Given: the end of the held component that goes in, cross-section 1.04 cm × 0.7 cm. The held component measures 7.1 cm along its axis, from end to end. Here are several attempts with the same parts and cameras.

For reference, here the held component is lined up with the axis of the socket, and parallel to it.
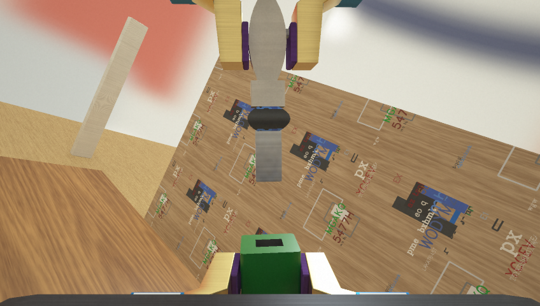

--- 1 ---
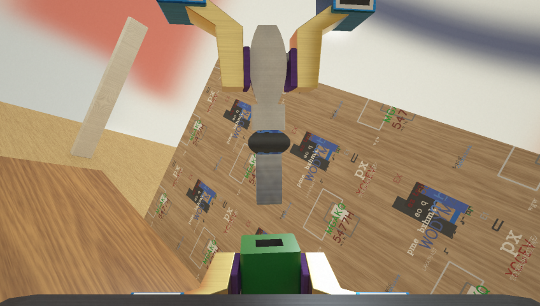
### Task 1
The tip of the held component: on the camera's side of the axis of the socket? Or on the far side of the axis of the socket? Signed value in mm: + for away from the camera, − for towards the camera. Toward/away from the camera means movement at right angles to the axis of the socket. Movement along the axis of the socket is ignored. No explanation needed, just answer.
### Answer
0.0
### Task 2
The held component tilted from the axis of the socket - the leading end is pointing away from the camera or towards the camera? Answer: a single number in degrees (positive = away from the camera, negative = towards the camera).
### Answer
0
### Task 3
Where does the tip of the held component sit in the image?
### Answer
x=268, y=202

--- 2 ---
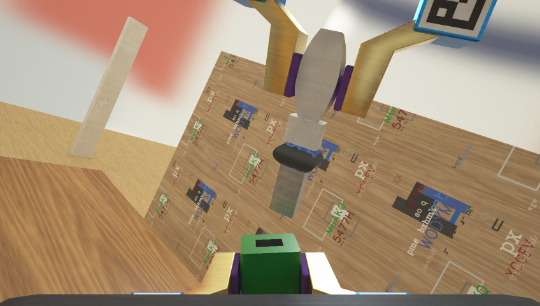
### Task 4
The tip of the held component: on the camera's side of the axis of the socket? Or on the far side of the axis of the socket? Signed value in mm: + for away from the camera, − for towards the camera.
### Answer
+0.4
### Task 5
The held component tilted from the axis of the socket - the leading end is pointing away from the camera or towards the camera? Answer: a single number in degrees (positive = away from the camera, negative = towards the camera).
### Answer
+15
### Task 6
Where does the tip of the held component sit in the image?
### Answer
x=283, y=210

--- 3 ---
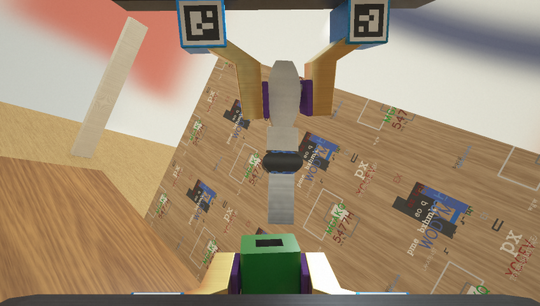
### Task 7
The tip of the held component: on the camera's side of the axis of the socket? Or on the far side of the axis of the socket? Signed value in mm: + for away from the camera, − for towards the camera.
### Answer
-1.3
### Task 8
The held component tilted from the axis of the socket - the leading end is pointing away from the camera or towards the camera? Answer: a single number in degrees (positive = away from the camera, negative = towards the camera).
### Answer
-14
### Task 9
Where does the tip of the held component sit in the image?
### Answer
x=280, y=223

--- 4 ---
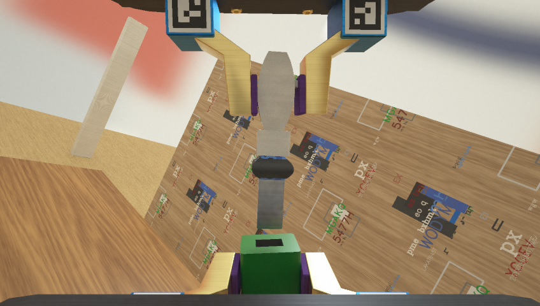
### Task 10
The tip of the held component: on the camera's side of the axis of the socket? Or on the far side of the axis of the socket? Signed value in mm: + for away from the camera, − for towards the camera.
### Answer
+0.2
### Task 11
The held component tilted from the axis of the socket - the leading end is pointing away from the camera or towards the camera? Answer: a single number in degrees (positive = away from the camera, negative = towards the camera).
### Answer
0
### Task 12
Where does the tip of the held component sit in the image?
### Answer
x=268, y=226

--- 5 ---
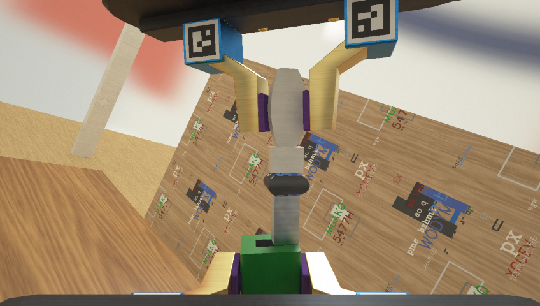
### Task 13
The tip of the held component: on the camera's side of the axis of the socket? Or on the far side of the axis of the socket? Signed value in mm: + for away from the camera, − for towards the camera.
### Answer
-0.1
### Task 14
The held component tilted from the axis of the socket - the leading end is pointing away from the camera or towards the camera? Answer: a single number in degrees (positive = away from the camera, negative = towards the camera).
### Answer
0
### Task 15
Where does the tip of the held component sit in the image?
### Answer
x=284, y=242

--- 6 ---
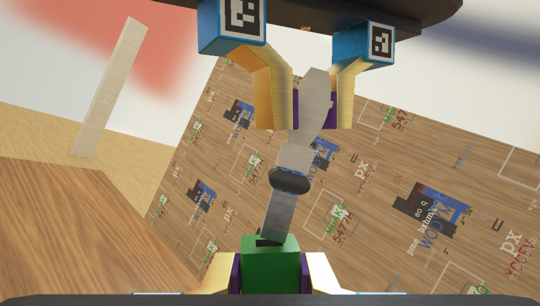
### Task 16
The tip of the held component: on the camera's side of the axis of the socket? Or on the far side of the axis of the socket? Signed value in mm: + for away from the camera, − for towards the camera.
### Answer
-1.1
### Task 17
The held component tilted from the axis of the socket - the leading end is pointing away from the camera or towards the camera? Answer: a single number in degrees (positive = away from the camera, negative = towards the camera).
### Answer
-1
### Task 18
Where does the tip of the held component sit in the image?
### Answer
x=272, y=237
